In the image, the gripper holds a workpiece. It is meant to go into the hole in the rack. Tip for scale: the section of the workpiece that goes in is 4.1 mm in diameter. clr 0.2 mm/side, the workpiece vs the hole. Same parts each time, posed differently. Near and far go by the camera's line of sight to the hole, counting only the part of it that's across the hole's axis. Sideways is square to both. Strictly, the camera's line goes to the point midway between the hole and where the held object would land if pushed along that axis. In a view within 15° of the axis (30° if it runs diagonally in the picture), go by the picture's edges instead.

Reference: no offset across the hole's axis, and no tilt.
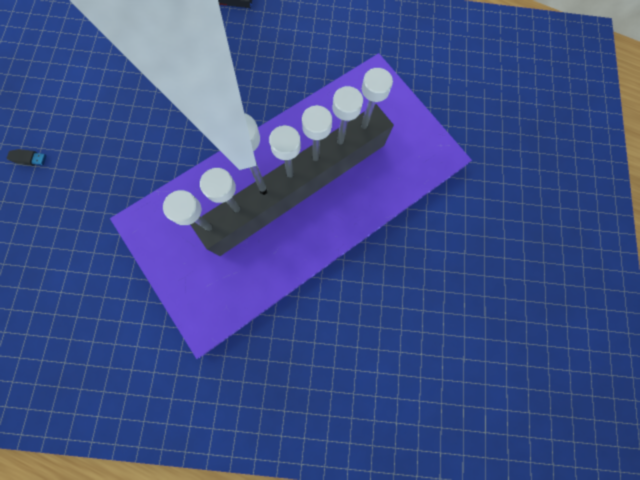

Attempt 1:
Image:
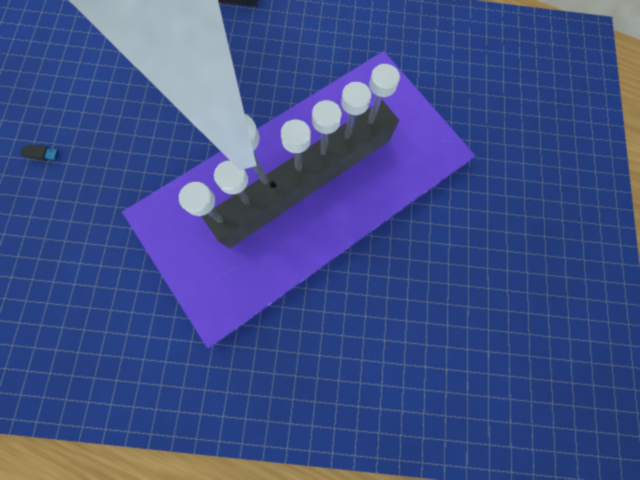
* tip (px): (265, 180)

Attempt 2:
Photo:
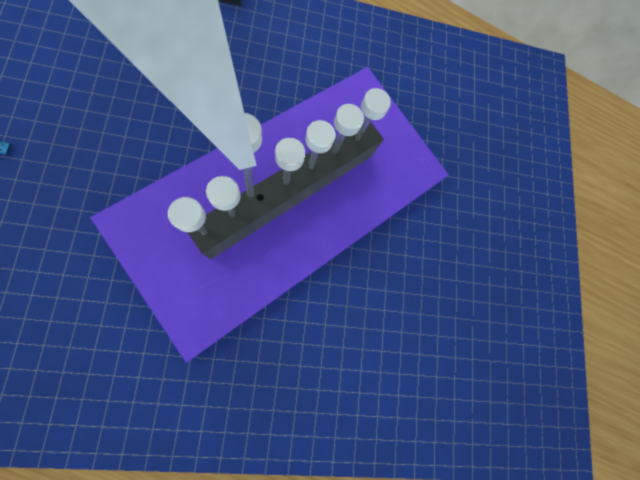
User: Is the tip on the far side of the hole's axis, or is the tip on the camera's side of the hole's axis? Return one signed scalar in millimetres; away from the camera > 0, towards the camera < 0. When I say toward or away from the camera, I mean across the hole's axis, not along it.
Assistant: -0.3
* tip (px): (250, 194)

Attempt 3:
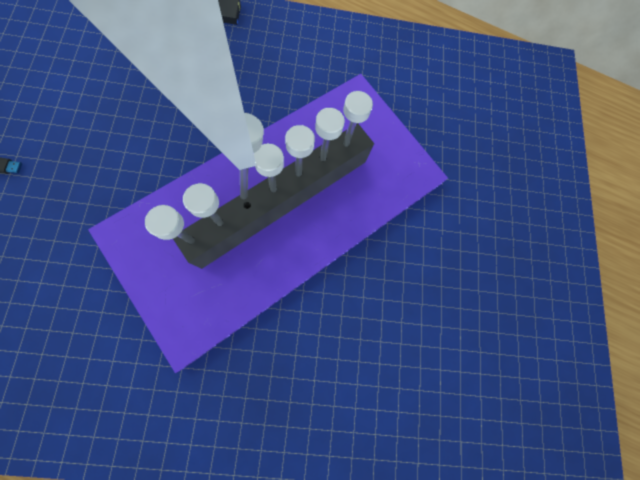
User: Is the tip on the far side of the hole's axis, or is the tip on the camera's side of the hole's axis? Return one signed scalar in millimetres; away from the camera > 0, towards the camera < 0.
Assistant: 1.7
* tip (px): (243, 196)

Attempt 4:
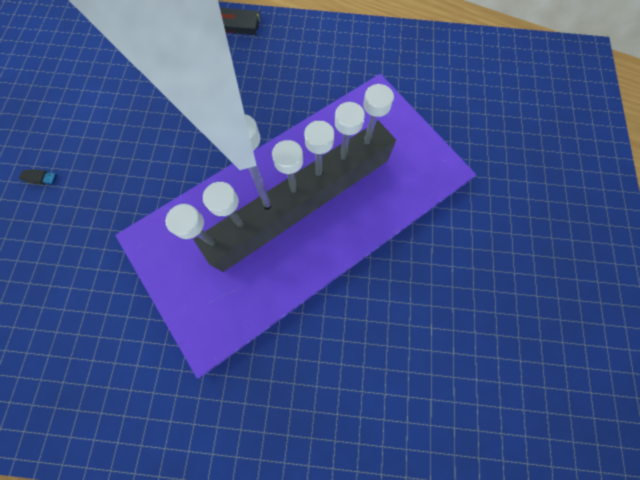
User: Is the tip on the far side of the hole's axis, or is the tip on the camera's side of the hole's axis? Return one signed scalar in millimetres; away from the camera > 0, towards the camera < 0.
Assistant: -2.5
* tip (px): (267, 204)

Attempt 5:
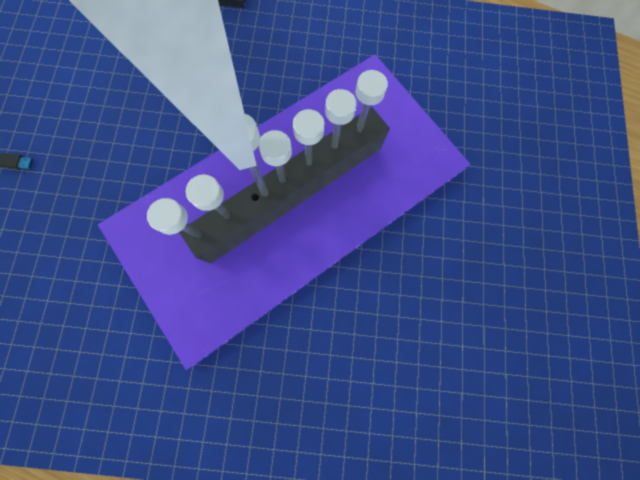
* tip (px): (264, 193)

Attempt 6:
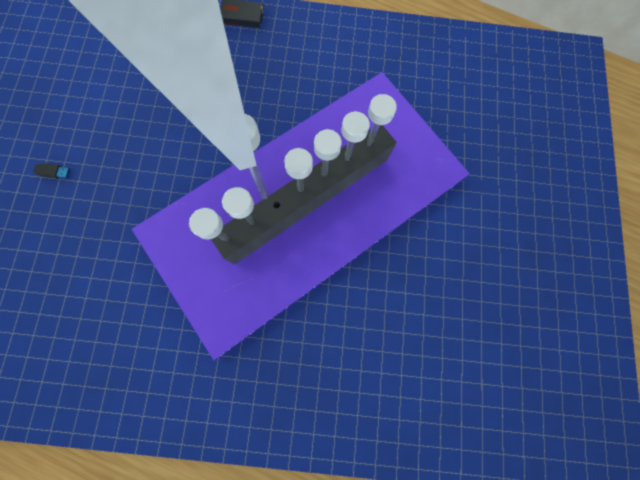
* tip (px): (264, 196)
